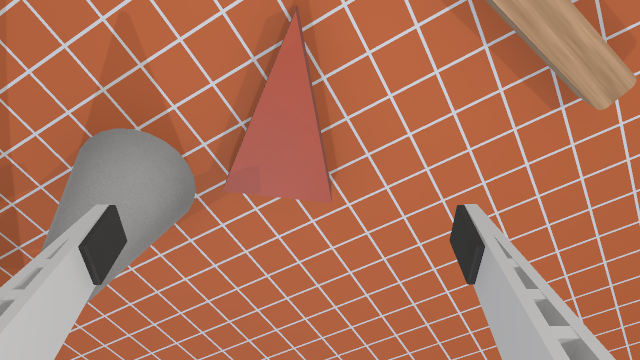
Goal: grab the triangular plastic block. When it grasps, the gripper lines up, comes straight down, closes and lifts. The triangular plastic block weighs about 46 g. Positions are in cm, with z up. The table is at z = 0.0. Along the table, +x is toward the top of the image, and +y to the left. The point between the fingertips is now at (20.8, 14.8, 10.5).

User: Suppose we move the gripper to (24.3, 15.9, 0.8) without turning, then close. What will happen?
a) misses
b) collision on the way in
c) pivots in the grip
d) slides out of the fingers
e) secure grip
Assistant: e

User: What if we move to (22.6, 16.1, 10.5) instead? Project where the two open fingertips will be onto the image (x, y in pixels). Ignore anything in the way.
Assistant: (59, 171) and (417, 171)

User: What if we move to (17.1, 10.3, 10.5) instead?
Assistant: (275, 305) and (561, 304)

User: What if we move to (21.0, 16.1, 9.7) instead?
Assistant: (91, 201) and (407, 201)
